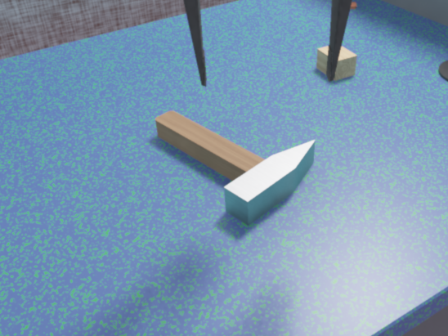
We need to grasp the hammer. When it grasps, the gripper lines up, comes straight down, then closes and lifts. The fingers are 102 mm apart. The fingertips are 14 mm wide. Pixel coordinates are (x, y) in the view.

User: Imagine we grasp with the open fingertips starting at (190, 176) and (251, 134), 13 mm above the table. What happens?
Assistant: It swings in the fingers, since they grip too far from its center of mass.
